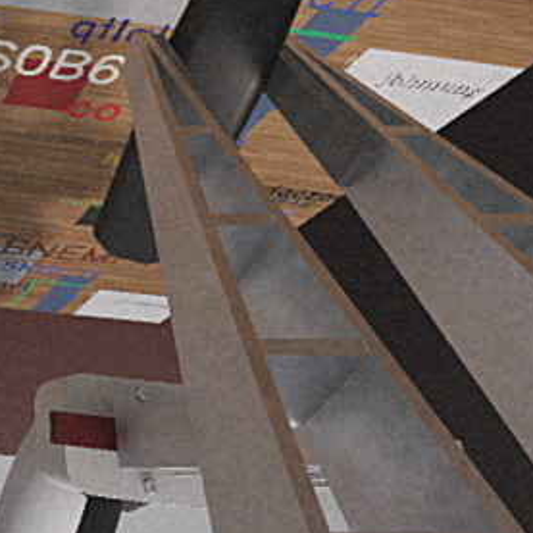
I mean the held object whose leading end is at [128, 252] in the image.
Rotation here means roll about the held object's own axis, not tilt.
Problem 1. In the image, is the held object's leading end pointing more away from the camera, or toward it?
away
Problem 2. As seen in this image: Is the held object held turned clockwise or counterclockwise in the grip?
clockwise
